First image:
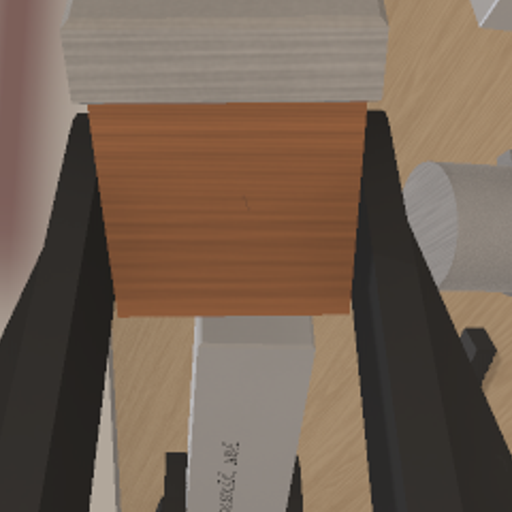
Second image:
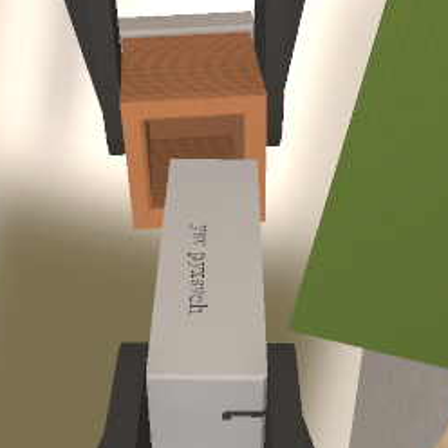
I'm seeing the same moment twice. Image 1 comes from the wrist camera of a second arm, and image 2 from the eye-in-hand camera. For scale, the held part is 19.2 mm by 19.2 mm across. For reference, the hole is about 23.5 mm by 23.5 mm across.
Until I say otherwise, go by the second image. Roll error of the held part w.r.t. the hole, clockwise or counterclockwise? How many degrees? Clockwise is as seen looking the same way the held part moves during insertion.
Clockwise, 1 degree

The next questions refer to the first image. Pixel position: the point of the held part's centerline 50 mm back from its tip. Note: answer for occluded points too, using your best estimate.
[236, 463]

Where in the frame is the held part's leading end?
[255, 300]

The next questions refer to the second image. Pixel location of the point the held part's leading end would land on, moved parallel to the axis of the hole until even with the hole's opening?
[209, 163]

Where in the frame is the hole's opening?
[196, 165]

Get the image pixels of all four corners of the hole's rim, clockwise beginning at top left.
[144, 123], [244, 117], [245, 205], [152, 210]

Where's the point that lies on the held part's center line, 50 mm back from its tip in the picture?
[209, 336]

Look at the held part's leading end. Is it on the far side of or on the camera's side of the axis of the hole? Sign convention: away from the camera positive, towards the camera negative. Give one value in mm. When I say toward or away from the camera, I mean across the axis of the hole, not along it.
-0.3

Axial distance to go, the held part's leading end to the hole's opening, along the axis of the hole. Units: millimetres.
15.9 mm

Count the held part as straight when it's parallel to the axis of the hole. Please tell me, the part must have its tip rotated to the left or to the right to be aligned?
To the left.

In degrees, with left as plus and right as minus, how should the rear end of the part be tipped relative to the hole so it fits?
-5°

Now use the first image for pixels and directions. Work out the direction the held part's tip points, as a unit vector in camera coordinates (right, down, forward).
[0.08, -0.77, -0.64]

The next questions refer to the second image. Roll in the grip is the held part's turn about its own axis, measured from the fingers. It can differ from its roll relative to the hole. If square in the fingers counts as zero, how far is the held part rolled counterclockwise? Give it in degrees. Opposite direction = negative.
0

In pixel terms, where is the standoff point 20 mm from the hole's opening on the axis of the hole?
[201, 208]

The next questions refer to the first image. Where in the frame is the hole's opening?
[234, 232]

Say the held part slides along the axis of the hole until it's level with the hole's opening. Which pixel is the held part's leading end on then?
[254, 234]

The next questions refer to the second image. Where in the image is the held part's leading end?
[214, 196]

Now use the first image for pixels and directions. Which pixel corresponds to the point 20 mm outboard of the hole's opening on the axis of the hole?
[237, 314]
